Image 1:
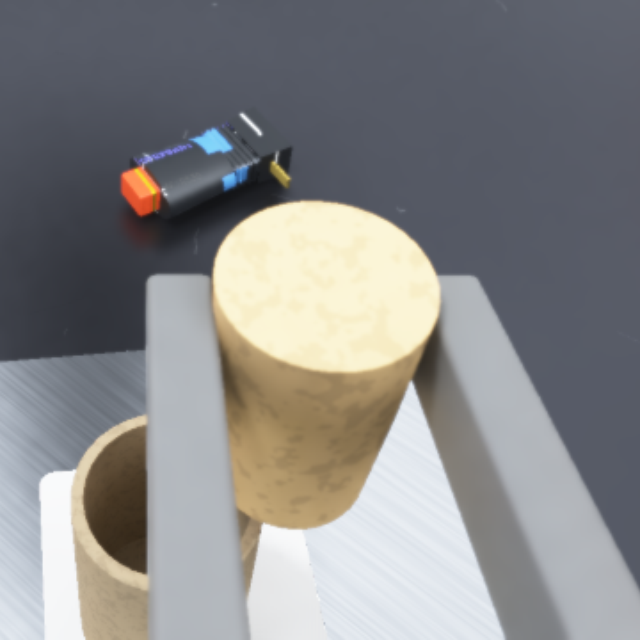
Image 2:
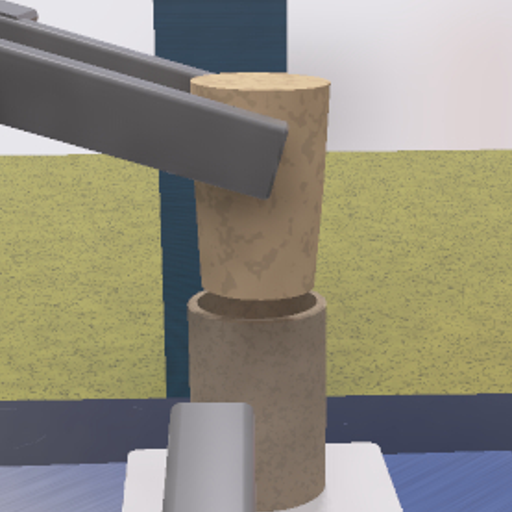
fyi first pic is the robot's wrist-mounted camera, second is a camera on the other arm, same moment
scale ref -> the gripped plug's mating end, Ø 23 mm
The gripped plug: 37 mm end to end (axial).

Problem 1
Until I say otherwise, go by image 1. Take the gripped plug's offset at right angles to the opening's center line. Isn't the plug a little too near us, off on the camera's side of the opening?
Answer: No
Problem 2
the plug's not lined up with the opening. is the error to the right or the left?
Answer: to the right
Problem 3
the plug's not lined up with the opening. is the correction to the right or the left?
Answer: to the left
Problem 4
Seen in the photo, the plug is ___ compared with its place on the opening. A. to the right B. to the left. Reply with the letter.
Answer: A
